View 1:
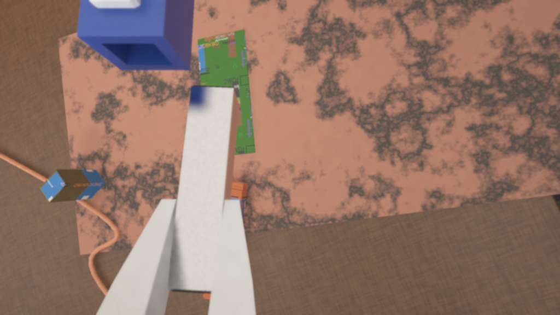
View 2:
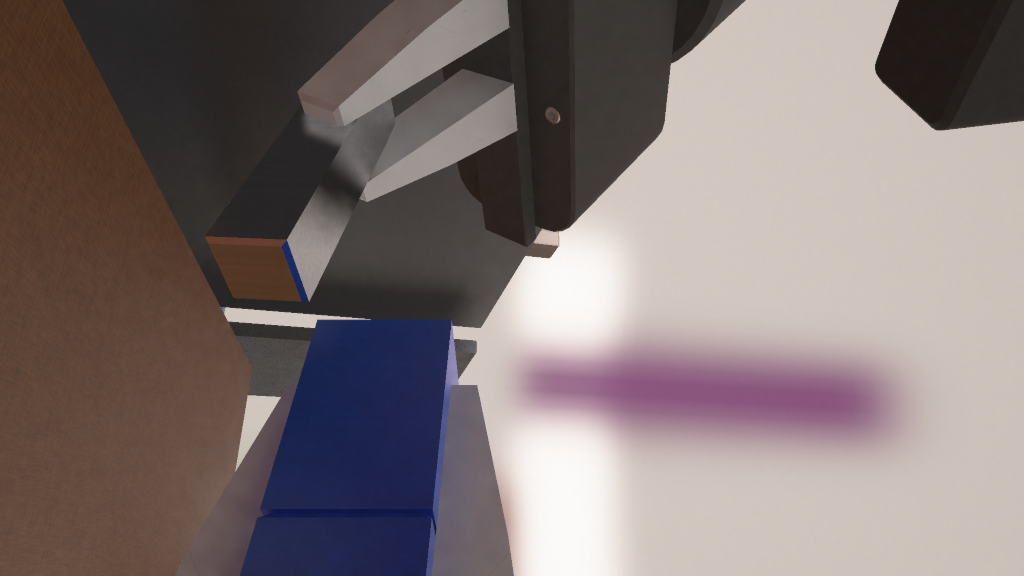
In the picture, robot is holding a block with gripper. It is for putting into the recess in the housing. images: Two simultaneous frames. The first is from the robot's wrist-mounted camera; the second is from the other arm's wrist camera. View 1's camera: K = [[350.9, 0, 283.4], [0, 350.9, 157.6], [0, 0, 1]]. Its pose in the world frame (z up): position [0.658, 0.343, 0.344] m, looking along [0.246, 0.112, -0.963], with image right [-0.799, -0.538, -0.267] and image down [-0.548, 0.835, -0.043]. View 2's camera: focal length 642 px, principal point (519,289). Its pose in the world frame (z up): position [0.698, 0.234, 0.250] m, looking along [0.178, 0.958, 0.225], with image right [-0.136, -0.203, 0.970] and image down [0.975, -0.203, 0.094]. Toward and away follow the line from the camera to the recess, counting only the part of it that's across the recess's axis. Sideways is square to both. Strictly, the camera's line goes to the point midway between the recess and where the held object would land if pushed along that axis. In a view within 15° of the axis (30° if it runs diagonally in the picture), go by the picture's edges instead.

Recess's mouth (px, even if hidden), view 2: (393,362)
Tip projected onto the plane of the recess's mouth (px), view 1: (217,81)
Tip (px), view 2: (256,273)
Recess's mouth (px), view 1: (139,55)
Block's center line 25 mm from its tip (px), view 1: (209,161)
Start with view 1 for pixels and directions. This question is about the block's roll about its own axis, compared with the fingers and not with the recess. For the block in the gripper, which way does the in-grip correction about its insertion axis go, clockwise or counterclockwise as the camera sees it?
clockwise
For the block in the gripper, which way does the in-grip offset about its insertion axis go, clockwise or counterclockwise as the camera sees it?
counterclockwise
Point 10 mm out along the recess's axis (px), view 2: (400,322)
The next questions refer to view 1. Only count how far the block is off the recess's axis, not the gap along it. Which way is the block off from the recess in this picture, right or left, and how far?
Right, 24.7 mm
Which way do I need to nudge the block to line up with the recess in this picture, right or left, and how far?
Left, 24.7 mm
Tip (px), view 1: (216,93)
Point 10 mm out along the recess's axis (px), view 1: (136,87)
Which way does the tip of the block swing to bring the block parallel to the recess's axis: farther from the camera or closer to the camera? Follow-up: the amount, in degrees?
5° closer
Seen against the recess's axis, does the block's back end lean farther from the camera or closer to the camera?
Closer
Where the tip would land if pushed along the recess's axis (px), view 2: (248,292)
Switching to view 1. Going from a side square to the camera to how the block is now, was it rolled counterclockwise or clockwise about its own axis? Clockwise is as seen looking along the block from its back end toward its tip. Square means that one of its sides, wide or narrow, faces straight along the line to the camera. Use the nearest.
Counterclockwise
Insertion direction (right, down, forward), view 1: [0.02, -0.99, 0.14]
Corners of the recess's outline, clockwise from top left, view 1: (100,43), (154,43), (173,65), (127,65)
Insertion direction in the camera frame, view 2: [0.00, 0.70, -0.71]
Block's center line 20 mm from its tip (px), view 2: (297,205)
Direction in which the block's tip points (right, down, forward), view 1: [0.05, -0.97, 0.24]
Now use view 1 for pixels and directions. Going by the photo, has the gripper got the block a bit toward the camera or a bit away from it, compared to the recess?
A bit away from the camera, 14.2 mm.
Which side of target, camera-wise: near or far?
Far.
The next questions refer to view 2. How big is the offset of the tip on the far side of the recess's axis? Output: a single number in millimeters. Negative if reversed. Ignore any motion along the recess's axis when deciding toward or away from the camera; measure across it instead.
-9.0
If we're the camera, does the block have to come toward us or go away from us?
away from us
